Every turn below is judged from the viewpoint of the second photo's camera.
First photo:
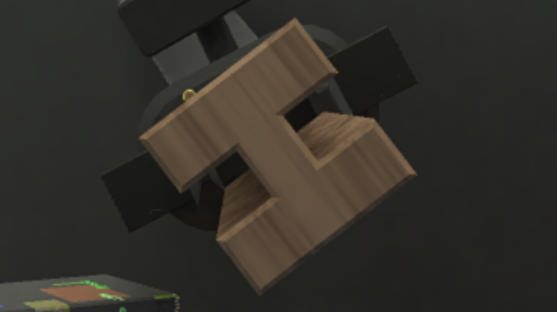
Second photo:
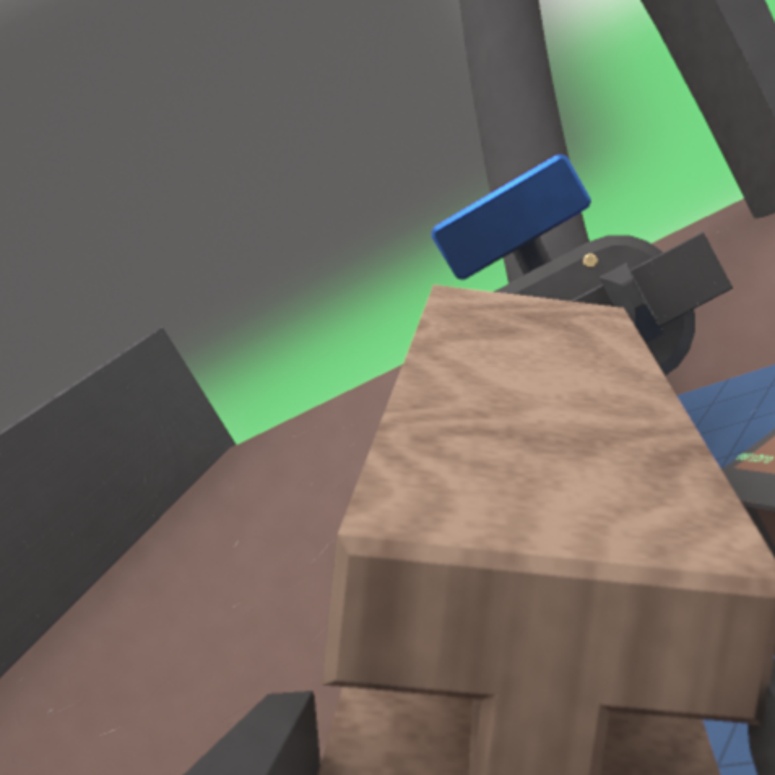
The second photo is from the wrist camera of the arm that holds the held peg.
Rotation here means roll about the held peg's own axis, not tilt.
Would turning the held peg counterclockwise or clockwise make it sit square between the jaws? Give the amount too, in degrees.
10° counterclockwise
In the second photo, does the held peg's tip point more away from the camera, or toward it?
away
